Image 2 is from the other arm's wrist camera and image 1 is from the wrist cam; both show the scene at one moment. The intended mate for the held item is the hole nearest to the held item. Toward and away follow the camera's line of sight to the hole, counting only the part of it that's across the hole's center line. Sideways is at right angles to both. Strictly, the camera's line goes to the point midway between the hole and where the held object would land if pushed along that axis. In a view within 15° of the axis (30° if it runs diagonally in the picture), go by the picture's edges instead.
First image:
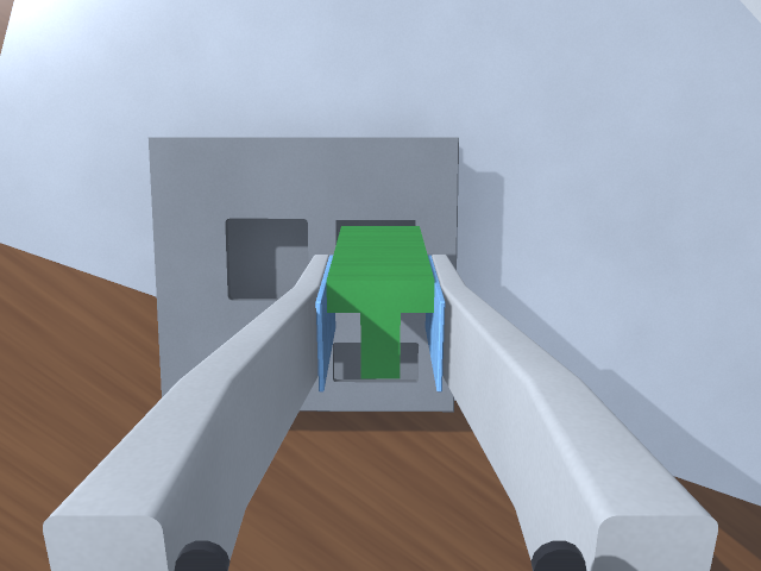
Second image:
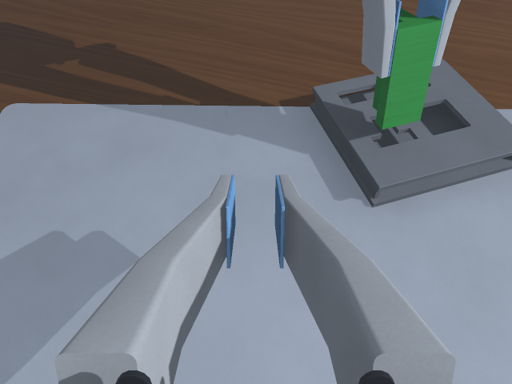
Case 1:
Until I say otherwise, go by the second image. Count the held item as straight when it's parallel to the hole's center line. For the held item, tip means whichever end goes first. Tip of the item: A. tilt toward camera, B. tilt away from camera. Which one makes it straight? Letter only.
B
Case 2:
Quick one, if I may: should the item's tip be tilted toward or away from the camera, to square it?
Away
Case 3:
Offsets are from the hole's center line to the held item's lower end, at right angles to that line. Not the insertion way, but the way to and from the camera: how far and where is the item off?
1.3 mm too close to the camera
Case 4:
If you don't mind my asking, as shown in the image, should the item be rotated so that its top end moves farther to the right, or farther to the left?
Its top end should move 7° farther to the right.
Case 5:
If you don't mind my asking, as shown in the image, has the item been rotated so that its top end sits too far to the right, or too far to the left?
Its top end sits 7° too far to the left.
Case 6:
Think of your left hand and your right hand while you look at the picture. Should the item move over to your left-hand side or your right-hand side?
It should move over to the right-hand side.
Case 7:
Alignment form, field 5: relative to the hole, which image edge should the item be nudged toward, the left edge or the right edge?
Right edge
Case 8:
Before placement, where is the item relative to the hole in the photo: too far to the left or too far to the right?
It's too far to the left.
